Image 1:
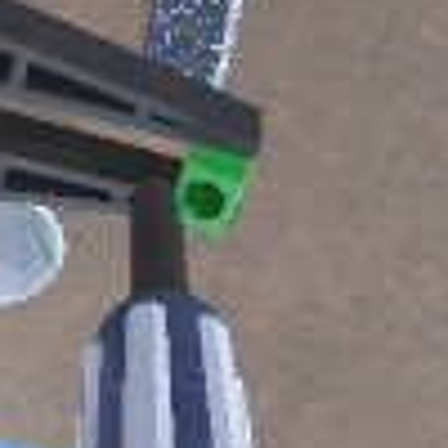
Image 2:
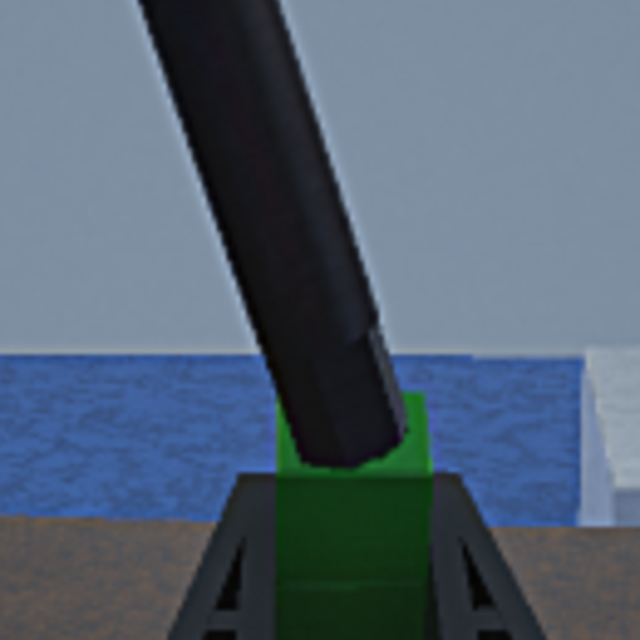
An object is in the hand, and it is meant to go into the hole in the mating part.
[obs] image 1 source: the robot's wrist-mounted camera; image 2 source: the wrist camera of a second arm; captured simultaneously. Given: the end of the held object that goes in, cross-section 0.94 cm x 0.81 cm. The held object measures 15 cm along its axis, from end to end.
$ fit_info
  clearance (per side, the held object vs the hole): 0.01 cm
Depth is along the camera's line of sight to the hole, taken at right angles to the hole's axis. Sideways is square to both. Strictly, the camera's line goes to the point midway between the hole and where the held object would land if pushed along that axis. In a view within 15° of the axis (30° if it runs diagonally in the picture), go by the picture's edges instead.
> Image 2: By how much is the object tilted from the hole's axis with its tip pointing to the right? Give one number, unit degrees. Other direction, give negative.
+18
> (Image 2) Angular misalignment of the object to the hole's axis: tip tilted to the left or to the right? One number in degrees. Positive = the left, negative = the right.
-18
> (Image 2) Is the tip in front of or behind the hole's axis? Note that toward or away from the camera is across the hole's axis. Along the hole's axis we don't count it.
In front
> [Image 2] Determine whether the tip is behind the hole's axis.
No
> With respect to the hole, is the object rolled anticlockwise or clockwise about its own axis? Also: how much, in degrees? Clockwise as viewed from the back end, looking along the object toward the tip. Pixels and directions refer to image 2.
Anticlockwise, 24 degrees
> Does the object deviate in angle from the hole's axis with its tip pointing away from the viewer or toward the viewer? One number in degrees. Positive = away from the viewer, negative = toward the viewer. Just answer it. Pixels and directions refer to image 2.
-11
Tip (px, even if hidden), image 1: [154, 198]
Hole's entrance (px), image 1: [203, 200]
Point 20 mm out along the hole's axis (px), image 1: [178, 255]
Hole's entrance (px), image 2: [352, 429]
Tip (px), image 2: [356, 444]
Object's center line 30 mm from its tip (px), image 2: [235, 79]
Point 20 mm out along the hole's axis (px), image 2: [357, 221]
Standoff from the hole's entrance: 5.1 mm
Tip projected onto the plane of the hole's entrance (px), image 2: [355, 495]
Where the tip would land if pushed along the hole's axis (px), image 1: [161, 185]
